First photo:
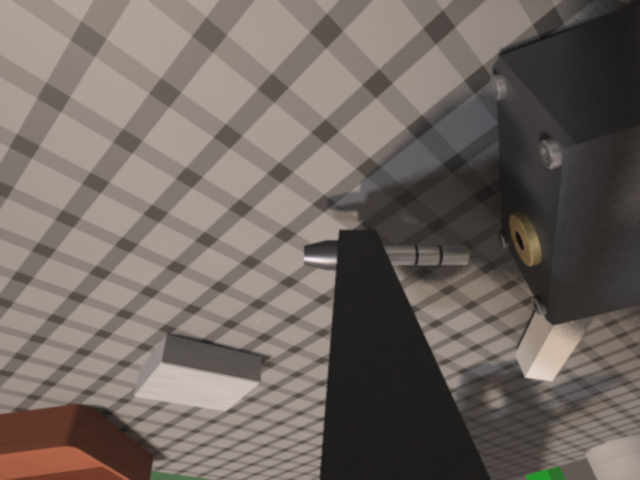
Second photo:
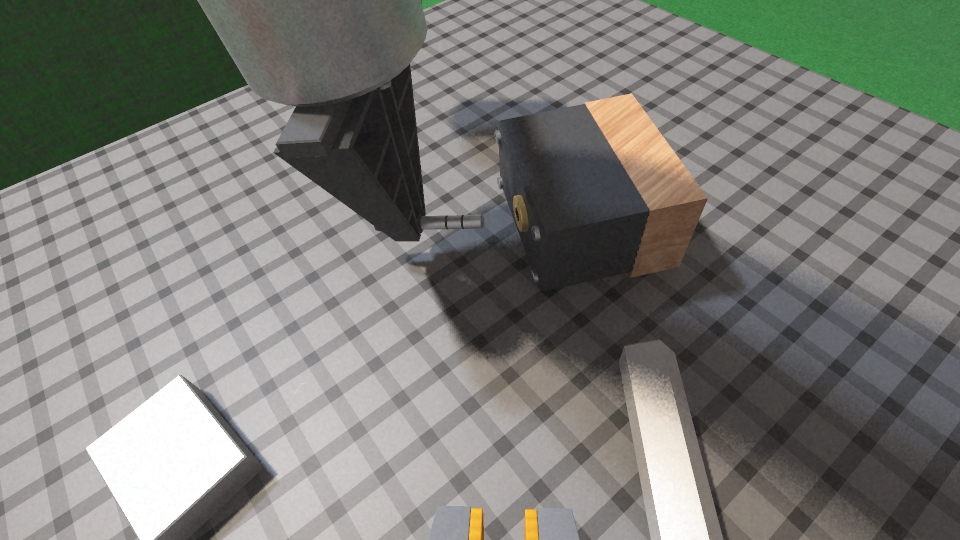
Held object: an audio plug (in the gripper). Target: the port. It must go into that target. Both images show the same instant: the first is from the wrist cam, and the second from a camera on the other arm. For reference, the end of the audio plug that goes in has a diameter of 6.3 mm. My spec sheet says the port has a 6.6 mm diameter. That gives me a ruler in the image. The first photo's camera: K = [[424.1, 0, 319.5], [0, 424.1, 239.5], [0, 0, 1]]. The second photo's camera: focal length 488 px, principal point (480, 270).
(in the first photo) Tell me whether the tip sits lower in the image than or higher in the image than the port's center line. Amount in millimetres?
0.0 mm
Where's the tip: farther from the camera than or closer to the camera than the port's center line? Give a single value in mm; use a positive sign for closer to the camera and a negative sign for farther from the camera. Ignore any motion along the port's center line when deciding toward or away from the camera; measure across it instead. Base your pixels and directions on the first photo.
0.0
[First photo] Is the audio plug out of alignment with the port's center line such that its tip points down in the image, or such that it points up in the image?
Down
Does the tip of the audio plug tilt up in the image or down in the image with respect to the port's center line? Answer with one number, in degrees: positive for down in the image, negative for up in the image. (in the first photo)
+15
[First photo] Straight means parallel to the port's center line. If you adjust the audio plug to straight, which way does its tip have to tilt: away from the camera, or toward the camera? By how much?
Toward the camera, 13 degrees
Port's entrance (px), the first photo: (519, 240)
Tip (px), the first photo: (468, 254)
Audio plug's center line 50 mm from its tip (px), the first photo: (310, 255)
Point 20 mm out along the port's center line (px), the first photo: (455, 258)
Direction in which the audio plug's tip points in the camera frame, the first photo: [1.00, 0.00, 0.00]
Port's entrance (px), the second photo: (517, 214)
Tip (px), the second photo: (483, 221)
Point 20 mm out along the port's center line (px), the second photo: (474, 223)
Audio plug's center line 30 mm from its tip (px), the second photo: (420, 222)
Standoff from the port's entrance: 15.9 mm
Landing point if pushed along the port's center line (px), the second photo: (517, 214)
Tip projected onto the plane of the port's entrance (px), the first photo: (519, 240)
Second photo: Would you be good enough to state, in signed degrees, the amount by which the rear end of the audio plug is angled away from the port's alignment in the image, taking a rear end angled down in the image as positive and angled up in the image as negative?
-10°
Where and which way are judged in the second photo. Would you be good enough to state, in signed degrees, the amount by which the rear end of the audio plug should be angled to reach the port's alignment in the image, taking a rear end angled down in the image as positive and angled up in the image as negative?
+10°
